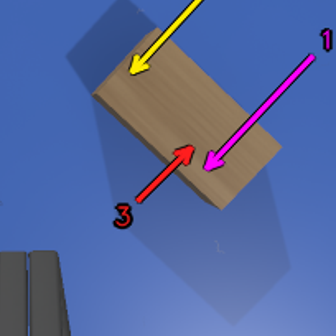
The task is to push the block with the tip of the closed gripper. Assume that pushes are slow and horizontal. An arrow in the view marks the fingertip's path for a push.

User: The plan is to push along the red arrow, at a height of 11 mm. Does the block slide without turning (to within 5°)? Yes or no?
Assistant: No
